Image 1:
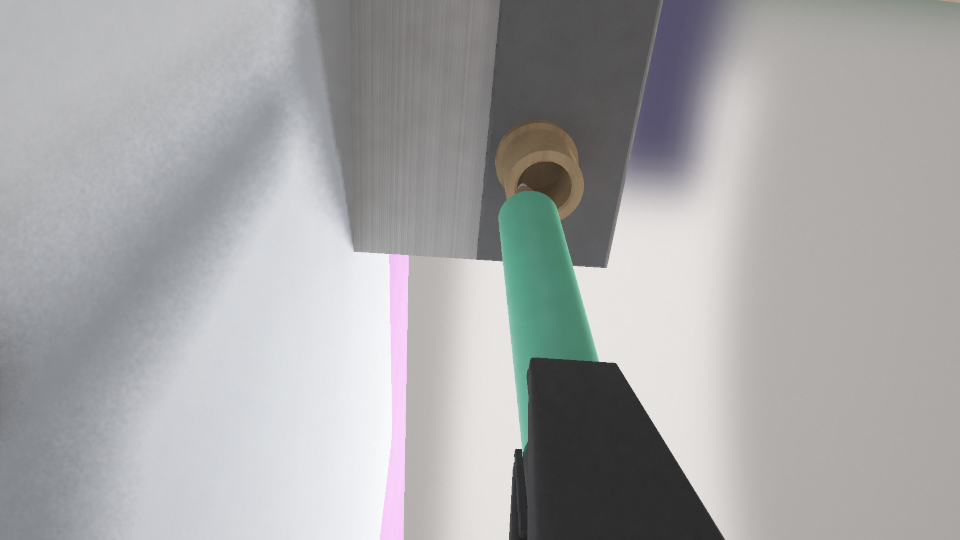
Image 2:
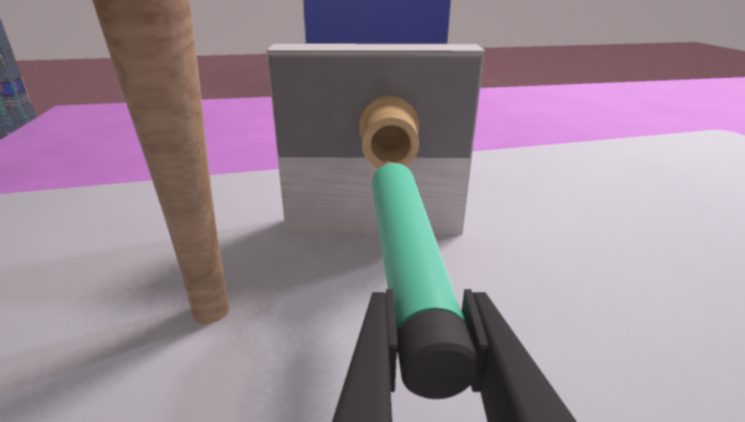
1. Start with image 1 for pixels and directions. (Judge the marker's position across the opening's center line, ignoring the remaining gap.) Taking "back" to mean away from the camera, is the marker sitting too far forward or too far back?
too far forward

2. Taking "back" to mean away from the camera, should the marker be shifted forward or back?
back

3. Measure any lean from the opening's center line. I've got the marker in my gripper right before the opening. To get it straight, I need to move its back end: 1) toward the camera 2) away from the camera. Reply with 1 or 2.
1

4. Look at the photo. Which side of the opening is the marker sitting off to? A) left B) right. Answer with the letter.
A
